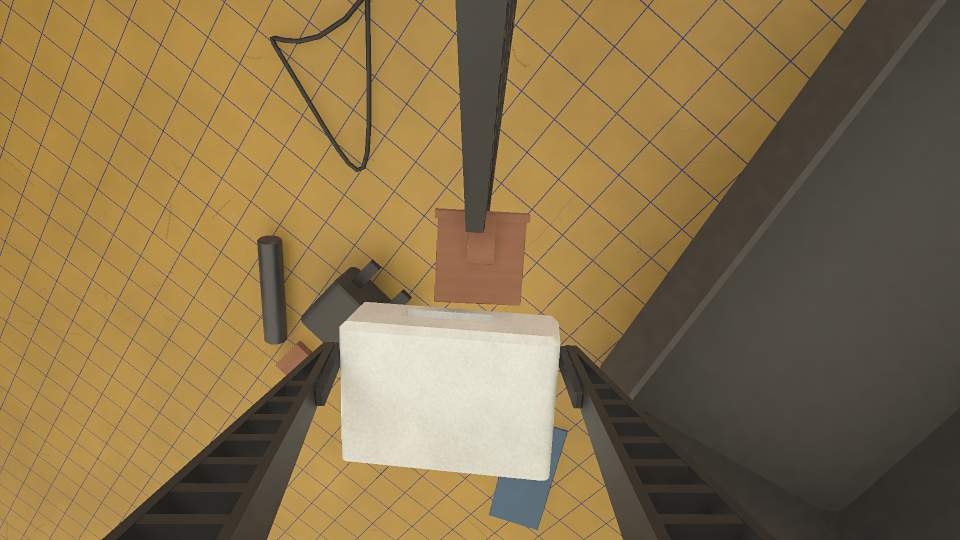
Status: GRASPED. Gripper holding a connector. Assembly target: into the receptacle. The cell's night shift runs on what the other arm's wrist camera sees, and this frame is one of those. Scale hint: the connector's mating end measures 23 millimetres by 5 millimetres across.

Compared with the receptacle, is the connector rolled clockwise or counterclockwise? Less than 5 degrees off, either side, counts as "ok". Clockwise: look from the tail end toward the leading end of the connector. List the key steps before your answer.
Across its leading end, its midline runs from (434, 299) to (519, 303)
Matched to the receptacle, that would run from (434, 298) to (519, 305)
So it's rolled about 8° counterclockwise
=> counterclockwise

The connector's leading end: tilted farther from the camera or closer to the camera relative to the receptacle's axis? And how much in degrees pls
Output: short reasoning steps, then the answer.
If it were straight, the connector would be seen about 72° from end-on
It's seen about 76° from end-on
Its tail end leans 76 - 72 = 4° farther from the camera, so its leading end points closer to the camera
=> closer, 4 degrees

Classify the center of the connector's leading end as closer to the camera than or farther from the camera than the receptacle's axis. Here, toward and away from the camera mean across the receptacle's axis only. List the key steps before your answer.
Leading end at (477, 301), receptacle at (447, 315)
Gap along the axis ≈ 2.7 mm
Pushed straight in, it lands at (476, 311)
Its miss has a component of 5.1 px farther from the camera
Scale that way ≈ 1.24 px/mm
Offset = 5.1 / 1.24 = 4.1 mm
=> farther

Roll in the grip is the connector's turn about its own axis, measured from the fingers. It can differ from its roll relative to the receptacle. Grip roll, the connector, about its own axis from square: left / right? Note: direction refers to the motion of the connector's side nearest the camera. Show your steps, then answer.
Across its leading end, its midline runs from (434, 299) to (519, 303)
Square in the fingers, that would run from (434, 298) to (519, 305)
So it's rolled about 8° right
=> right
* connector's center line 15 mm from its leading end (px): (480, 246)
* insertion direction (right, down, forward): [-0.04, 0.97, 0.25]
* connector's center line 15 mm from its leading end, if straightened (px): (479, 247)
